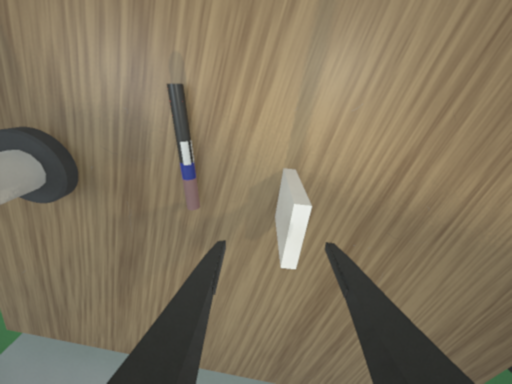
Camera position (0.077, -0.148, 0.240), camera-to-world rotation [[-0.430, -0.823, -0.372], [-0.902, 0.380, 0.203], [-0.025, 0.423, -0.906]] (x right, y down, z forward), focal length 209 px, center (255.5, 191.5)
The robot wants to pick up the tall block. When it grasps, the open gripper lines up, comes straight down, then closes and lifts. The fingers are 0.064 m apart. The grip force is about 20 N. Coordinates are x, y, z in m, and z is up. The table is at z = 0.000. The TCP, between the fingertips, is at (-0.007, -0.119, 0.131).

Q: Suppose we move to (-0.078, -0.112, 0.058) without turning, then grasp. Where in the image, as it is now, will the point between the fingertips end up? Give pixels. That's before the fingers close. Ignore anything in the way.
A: (291, 250)

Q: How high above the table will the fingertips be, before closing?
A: 0.058 m

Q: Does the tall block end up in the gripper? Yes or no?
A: No

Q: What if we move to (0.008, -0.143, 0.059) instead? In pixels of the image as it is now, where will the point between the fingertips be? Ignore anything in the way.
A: (288, 171)

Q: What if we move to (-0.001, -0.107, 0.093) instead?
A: (256, 213)

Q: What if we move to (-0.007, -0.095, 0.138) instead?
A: (241, 263)

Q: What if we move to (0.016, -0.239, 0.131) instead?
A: (481, 129)
